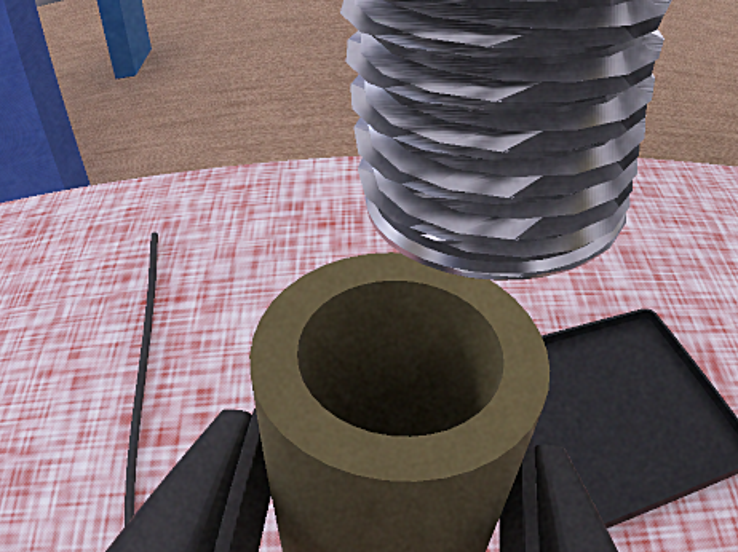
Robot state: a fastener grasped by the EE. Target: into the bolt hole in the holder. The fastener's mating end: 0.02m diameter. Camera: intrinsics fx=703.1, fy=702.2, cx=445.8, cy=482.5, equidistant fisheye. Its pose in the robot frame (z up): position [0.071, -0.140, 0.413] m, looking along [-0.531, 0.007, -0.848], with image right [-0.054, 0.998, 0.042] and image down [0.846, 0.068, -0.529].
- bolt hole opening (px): (401, 351)
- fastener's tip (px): (495, 199)
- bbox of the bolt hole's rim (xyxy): [297, 280, 503, 436]
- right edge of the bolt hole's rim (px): (503, 367)
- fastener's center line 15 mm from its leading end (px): (505, 14)
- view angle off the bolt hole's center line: 41 degrees
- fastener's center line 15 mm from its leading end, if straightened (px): (535, 16)
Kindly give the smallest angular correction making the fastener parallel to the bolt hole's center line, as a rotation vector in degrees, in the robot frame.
[-7, -1, 0]
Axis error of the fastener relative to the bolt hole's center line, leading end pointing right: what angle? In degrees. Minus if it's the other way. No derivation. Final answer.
7
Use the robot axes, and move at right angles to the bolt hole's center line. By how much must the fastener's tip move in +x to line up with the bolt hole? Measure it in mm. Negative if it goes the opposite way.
-3
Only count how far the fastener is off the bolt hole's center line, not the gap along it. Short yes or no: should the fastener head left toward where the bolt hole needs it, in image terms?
Yes
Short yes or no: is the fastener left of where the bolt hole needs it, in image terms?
No
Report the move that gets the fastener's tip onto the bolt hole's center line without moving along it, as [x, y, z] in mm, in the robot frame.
[-3.3, -5.7, 0.5]
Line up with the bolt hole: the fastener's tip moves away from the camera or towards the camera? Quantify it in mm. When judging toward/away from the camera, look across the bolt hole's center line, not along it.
away, 3 mm
